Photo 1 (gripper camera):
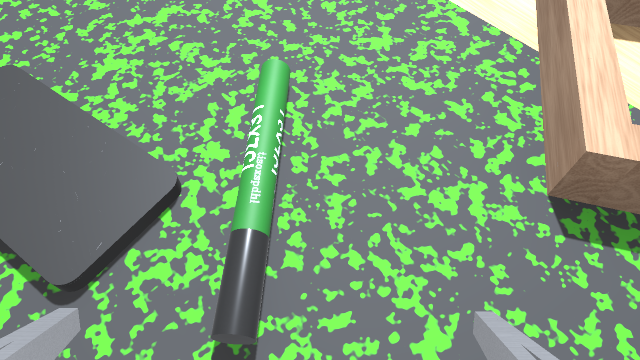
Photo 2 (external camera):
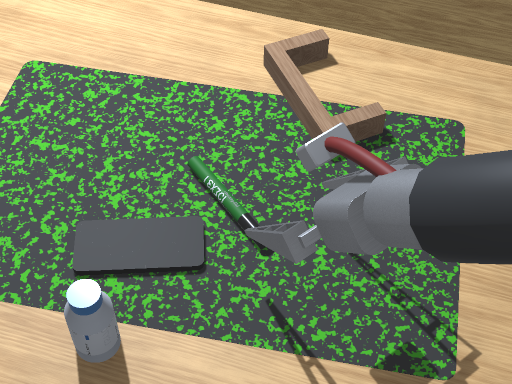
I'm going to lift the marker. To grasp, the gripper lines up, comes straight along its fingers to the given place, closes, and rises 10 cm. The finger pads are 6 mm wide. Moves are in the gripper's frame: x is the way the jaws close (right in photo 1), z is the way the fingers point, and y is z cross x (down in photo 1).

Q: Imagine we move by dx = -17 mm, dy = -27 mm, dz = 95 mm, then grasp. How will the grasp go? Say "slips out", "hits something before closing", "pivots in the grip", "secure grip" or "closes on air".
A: secure grip

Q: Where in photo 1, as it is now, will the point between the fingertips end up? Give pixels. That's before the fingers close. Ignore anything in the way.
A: (260, 155)

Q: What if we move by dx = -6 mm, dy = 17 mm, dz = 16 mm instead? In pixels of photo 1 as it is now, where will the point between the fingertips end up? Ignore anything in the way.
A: (262, 344)

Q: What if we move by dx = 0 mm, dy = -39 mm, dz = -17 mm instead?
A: (264, 174)

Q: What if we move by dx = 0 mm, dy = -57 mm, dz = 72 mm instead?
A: (294, 85)

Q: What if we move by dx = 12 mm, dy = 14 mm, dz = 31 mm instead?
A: (323, 310)
